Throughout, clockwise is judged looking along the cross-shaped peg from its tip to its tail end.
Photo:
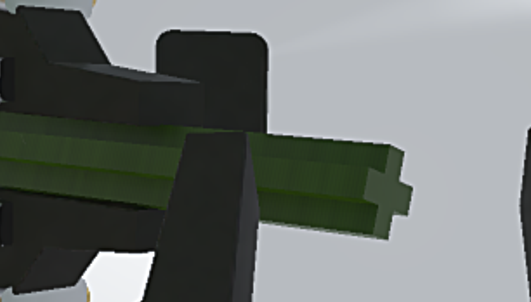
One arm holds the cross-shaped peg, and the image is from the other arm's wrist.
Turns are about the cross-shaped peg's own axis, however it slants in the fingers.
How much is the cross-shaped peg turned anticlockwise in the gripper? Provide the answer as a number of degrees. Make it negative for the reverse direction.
-16
